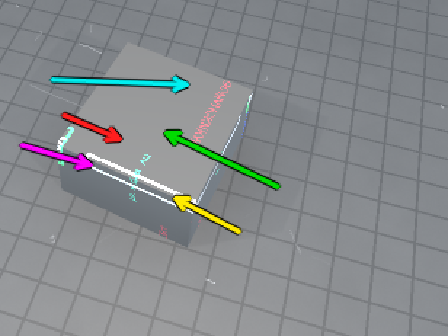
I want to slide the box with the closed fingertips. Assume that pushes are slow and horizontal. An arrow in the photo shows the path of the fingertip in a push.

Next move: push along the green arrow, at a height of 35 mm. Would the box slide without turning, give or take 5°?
Yes
